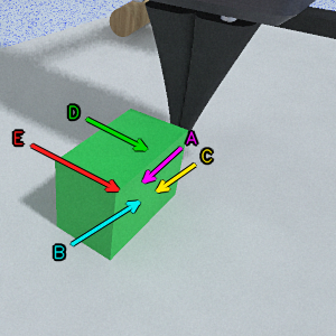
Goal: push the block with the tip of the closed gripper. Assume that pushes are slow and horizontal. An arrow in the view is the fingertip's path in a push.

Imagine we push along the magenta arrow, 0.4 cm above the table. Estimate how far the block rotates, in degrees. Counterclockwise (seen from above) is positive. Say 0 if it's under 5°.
0
